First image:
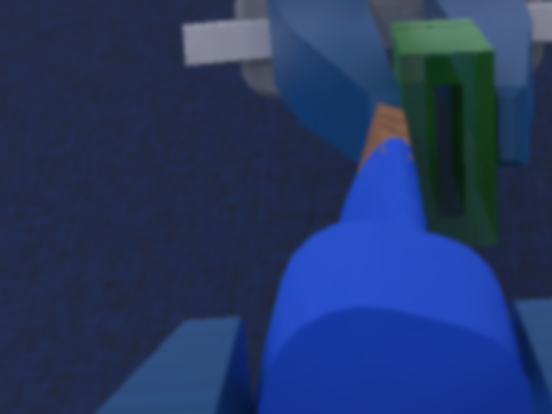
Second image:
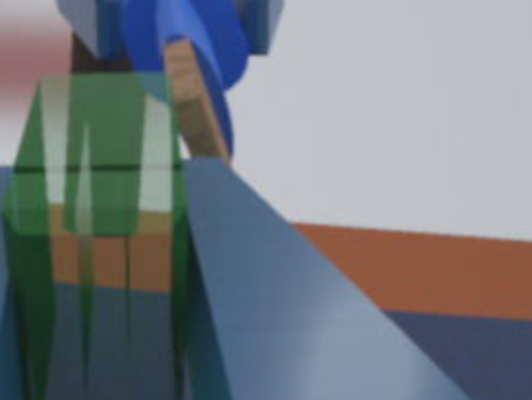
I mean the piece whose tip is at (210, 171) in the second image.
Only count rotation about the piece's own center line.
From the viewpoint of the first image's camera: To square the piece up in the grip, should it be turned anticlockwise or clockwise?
anticlockwise
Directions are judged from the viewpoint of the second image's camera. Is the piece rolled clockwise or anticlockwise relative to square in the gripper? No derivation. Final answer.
anticlockwise
